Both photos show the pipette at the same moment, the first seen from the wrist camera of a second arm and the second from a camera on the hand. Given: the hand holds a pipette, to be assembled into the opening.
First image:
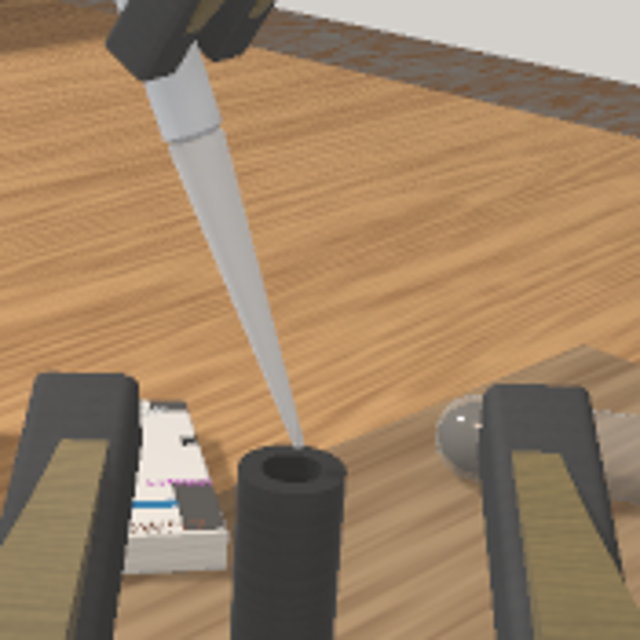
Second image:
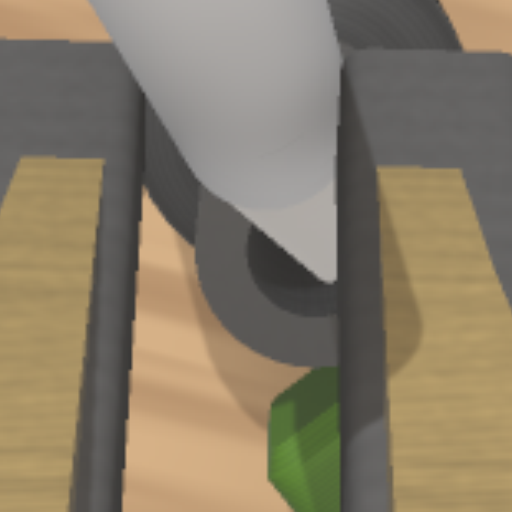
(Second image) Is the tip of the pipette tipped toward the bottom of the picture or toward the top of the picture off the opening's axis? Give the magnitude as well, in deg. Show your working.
Tip at [328, 269]
50 mm back along its center line: [264, 116]
If it were straight, that would be at [358, 505]
The difference has a component of 370.4 px toward the top of the picture
At about 20.61 px/mm, that's 370.4 / 20.61 = 18.0 mm
Its back end leans asin(18.0 / 50) = 21° that way, so its tip points toward the bottom of the picture
Answer: down, 21°
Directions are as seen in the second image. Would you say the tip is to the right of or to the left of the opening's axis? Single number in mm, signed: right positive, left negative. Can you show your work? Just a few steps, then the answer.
Tip at [328, 269], opening at [314, 250]
Gap along the axis ≈ 3.5 mm
Pushed straight in, it lands at [327, 258]
Its miss has a component of 12.6 px right
Scale that way ≈ 14.97 px/mm
Offset = 12.6 / 14.97 = 0.8 mm
Answer: +0.8
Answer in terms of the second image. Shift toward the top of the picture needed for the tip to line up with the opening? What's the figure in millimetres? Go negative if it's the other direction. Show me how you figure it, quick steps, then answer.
Tip at [328, 269], opening at [314, 250]
Gap along the axis ≈ 3.5 mm
Pushed straight in, it lands at [327, 258]
Its miss has a component of 7.6 px toward the bottom of the picture
Scale that way ≈ 14.67 px/mm
Offset = 7.6 / 14.67 = 0.5 mm
Answer: +0.5
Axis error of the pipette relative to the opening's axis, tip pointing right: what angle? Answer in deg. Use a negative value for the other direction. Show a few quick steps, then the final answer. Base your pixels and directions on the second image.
Tip at [328, 269]
50 mm back along its center line: [264, 116]
If it were straight, that would be at [358, 505]
The difference has a component of 94.5 px left
At about 21.08 px/mm, that's 94.5 / 21.08 = 4.5 mm
Its back end leans asin(4.5 / 50) = 5° that way, so its tip points right
Answer: +5
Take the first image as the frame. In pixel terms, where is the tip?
[299, 445]
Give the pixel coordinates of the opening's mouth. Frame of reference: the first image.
[292, 468]
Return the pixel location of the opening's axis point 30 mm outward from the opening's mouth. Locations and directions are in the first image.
[304, 276]
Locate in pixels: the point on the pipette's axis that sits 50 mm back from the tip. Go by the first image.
[189, 120]
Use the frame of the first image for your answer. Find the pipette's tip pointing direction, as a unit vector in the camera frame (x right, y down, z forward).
[0.31, 0.91, 0.27]
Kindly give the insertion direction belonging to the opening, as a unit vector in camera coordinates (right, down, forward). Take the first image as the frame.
[-0.05, 0.92, 0.39]
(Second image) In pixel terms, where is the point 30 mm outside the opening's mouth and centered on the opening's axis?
[326, 366]
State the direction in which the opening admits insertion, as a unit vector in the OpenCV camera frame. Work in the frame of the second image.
[0.02, -0.12, 0.99]
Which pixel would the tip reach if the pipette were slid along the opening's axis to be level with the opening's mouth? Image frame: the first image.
[298, 467]
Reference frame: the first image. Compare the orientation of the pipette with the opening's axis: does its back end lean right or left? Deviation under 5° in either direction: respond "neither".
left
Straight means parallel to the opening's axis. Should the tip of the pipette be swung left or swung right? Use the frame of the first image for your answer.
It should be swung left.
